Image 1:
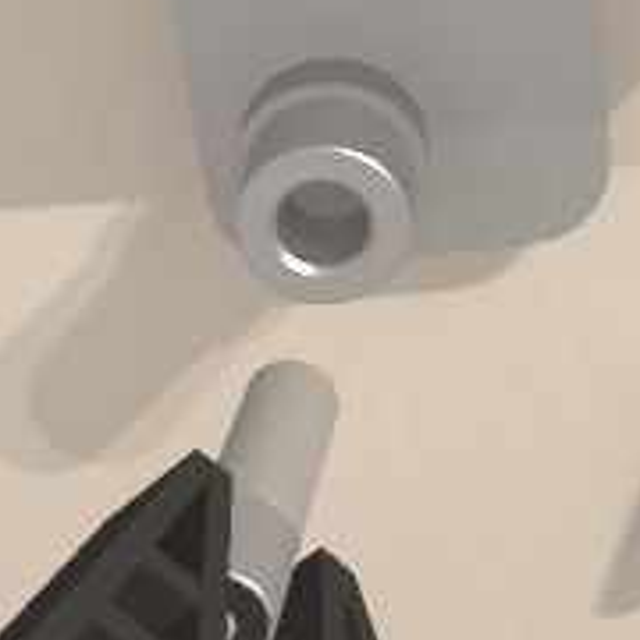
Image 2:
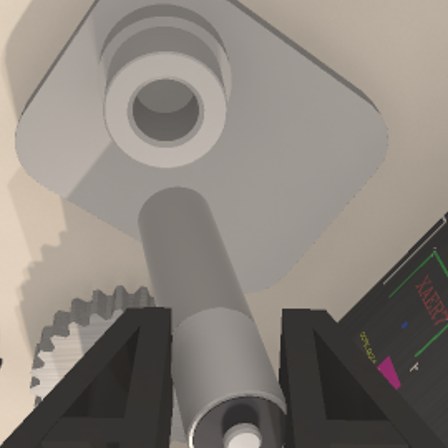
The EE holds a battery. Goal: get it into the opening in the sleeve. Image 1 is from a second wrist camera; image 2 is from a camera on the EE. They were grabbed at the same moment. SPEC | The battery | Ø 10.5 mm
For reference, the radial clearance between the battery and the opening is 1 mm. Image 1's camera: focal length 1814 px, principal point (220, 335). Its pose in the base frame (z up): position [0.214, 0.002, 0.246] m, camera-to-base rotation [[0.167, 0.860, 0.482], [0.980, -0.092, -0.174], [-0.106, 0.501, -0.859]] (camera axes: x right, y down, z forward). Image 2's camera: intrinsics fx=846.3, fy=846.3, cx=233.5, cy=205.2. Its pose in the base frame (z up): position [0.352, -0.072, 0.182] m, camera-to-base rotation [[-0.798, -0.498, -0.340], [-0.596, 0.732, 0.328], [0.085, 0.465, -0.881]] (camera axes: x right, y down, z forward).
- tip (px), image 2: (174, 218)
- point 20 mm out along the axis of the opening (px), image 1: (313, 302)
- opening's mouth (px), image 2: (166, 112)
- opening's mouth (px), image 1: (322, 228)
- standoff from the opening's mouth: 42.4 mm

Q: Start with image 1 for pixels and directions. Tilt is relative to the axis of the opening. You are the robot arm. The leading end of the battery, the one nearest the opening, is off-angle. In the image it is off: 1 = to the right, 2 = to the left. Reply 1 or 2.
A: 1

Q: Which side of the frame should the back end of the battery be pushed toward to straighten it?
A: Right
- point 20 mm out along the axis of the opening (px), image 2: (167, 157)

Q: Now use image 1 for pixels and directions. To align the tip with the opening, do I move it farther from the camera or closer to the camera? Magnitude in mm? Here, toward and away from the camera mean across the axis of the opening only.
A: closer, 0.1 mm
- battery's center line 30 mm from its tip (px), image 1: (244, 540)
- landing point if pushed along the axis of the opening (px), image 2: (169, 109)
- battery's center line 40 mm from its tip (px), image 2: (232, 408)
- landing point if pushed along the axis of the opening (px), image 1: (315, 228)

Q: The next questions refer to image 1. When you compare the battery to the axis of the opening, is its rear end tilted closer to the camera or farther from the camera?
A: closer

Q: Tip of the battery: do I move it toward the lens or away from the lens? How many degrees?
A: Toward the lens, 4.6°
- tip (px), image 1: (292, 400)

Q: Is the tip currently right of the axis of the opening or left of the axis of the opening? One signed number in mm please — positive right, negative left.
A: -0.9

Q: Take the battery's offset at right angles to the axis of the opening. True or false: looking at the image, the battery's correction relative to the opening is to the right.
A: True
